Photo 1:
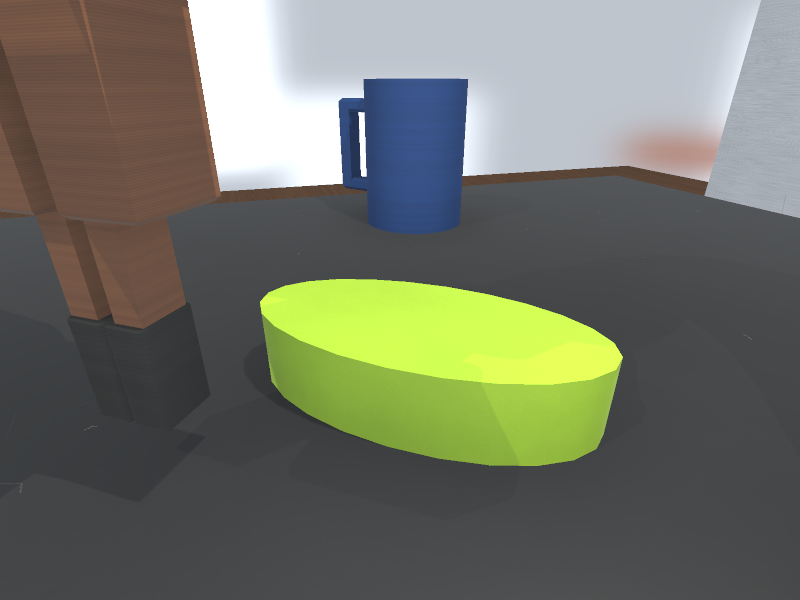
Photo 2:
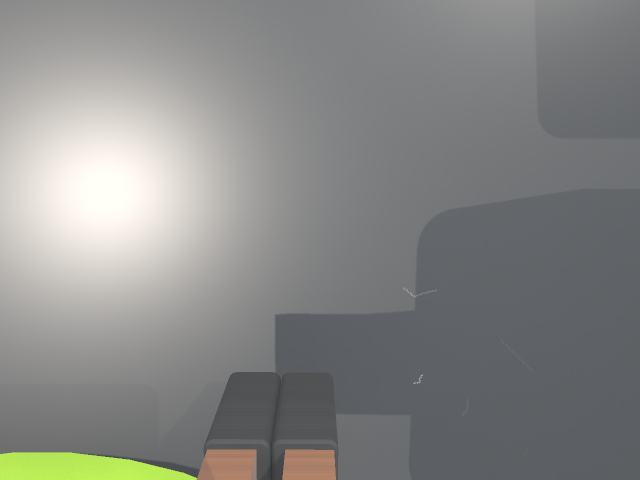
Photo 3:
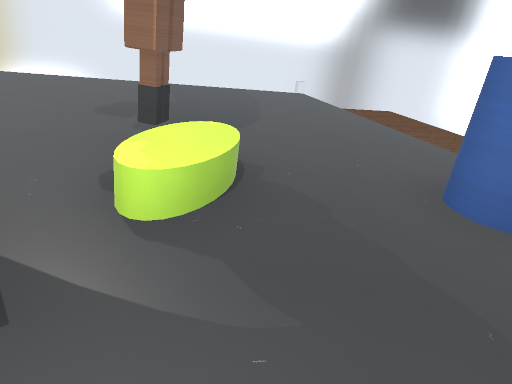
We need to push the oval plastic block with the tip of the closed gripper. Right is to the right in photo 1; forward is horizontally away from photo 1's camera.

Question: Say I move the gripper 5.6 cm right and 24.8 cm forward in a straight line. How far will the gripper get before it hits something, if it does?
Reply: About 3.1 cm
